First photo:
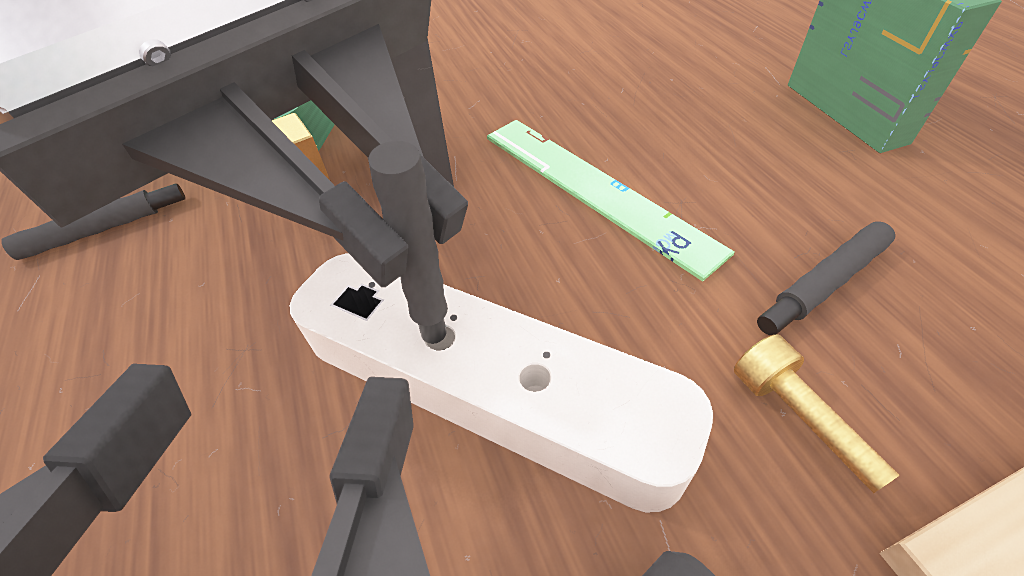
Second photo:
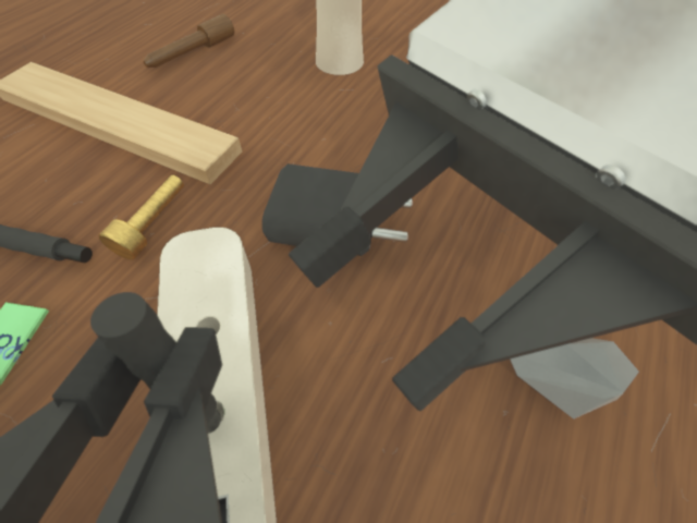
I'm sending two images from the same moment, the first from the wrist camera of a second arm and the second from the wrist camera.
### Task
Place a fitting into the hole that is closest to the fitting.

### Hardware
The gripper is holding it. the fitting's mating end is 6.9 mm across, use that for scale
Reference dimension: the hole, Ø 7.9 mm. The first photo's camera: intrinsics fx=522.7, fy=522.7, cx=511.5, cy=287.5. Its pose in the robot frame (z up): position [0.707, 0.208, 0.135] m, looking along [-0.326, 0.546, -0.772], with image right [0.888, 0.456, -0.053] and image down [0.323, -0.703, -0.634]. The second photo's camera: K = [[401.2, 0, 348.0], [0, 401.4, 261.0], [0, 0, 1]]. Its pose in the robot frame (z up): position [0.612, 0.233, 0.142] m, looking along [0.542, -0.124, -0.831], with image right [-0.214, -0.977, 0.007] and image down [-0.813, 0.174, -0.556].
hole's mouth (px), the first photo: (440, 337)
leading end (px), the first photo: (433, 333)
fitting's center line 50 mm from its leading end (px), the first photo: (403, 198)
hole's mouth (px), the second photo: (210, 414)
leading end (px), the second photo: (209, 421)
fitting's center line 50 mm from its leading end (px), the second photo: (141, 341)
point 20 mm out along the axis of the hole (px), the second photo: (187, 395)
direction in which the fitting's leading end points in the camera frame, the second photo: [-0.01, 0.62, 0.78]
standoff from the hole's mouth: 0.4 mm
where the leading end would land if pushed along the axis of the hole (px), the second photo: (209, 421)
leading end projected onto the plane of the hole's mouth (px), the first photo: (434, 334)

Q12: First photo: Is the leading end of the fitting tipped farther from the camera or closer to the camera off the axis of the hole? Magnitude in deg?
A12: farther, 4 degrees

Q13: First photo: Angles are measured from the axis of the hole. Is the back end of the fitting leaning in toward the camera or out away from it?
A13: toward

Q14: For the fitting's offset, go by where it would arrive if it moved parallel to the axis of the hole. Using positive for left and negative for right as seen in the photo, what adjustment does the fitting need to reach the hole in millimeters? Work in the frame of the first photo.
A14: -1.3 mm

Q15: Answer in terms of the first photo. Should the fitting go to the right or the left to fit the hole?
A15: It should go to the right.

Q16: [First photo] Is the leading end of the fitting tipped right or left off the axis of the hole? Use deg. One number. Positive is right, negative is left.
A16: -2

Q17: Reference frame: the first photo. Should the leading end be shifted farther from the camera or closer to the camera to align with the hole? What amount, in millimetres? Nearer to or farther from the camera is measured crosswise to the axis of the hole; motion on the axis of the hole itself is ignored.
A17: closer, 1.6 mm

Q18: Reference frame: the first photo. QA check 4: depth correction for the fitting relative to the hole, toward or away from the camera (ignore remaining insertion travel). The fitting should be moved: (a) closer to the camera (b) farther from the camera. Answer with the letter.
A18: a

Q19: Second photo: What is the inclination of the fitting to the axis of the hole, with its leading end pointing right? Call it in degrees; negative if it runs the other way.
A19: 0

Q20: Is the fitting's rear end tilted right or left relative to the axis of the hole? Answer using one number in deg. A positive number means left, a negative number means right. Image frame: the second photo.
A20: 0

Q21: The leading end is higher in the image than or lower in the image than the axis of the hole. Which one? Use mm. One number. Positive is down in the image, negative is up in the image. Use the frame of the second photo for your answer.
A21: 2.1

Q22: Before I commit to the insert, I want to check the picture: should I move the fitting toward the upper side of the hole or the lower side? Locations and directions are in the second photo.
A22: Move it toward the upper side in the picture.
